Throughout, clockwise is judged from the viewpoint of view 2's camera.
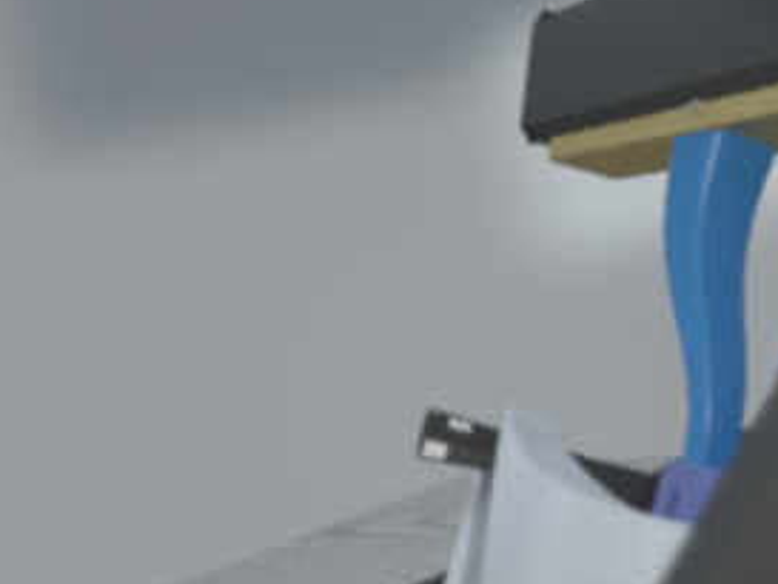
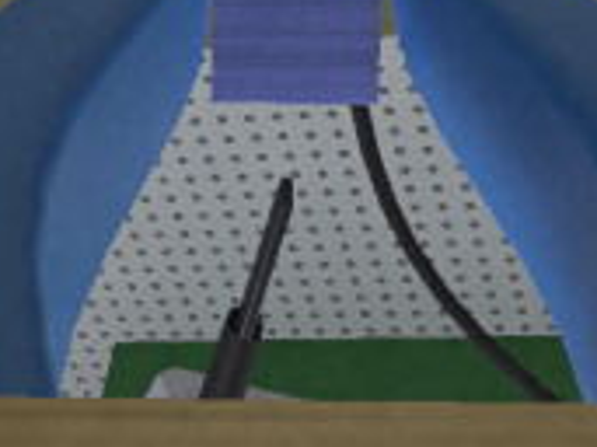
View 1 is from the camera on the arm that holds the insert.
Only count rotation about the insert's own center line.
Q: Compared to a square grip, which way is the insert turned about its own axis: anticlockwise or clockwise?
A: Clockwise
